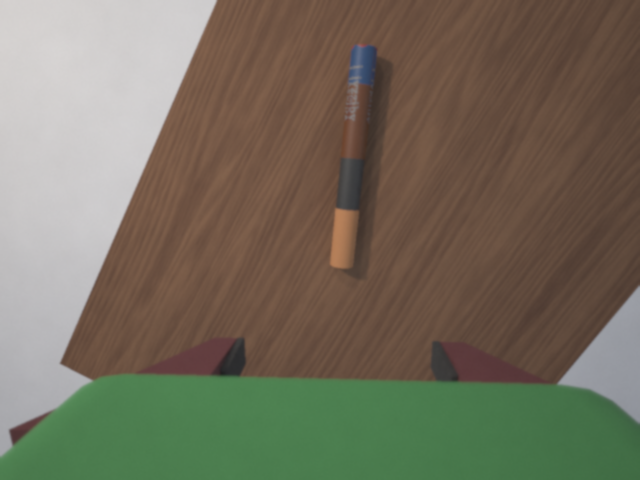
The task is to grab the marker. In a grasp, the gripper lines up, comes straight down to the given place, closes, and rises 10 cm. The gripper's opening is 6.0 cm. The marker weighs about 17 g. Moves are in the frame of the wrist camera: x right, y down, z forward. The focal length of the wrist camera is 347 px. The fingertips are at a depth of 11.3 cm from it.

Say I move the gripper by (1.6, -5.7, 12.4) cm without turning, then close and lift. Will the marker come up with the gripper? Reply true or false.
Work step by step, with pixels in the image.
Open fingertips: (308, 209) and (396, 209)
Their height above the table: 0.8 cm
Way in: clear.
The fingers overlap it by 0.8 cm from their tips.
Width at the pads: 1.6 cm
Once gripped, the pads press on it about 5° from head-on.
Weight: about 17 g
Center of mass: (352, 164), 3.0 cm horizontally from the middle of where it's gripped
The pads can hold that.
Answer: true

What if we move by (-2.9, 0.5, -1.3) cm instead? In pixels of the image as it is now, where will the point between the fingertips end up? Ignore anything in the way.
(238, 383)

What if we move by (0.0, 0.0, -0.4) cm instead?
(337, 356)

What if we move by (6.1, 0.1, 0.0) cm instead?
(525, 353)

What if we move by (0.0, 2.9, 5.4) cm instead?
(331, 377)

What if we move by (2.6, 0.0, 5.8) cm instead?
(384, 314)

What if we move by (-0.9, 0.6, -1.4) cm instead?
(306, 390)

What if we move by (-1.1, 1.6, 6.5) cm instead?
(309, 343)
